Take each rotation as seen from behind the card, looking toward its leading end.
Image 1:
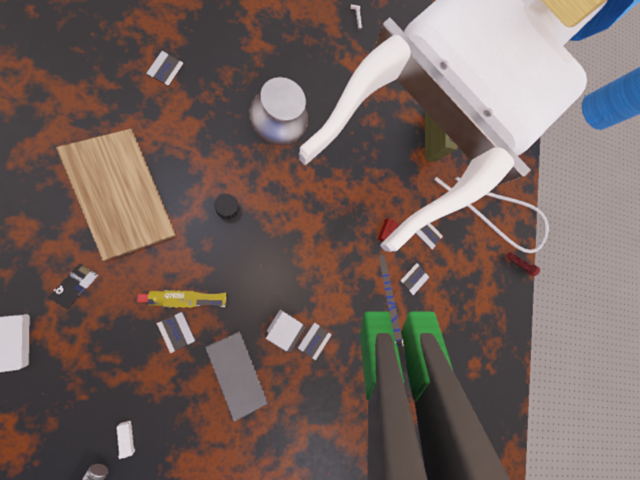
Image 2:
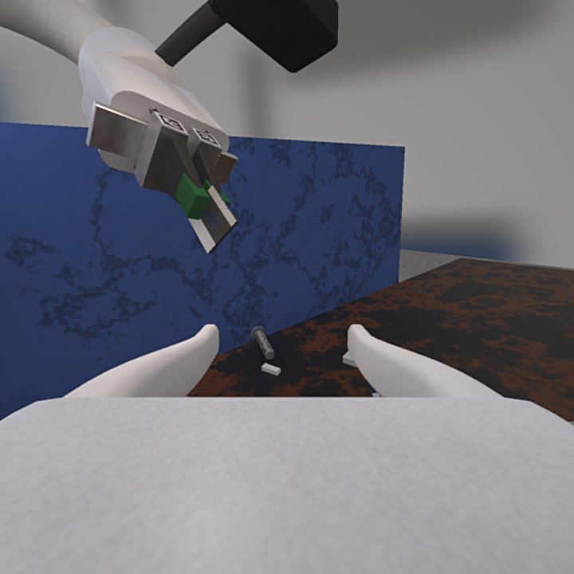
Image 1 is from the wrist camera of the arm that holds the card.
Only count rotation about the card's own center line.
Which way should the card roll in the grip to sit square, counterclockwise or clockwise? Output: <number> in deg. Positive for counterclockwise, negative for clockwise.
-16

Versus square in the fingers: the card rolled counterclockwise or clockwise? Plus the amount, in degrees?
Counterclockwise, 16°
